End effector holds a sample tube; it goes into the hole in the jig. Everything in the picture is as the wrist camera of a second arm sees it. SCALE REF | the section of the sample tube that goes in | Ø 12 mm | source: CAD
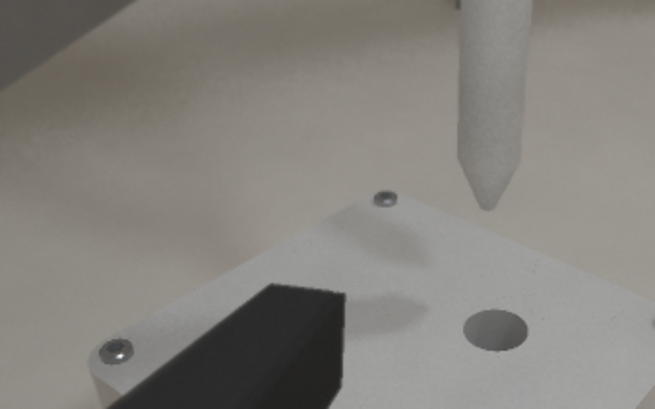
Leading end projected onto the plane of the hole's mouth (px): [483, 298]
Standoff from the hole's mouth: 22.2 mm
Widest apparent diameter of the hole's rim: 65 px
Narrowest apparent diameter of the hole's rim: 42 px
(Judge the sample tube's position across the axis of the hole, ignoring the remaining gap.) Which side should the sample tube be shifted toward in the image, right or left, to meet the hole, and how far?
Right, 2.8 mm
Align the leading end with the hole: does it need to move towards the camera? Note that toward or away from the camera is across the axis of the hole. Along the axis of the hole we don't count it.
Yes
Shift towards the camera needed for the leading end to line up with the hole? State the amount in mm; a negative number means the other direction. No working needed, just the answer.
9.9
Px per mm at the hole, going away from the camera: 3.2
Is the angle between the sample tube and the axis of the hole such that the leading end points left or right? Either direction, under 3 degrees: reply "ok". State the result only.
ok
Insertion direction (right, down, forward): [-0.07, 0.84, 0.54]
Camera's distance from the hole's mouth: 16.1 cm
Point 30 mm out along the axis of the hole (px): [503, 198]
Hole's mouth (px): [495, 329]
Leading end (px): [487, 206]
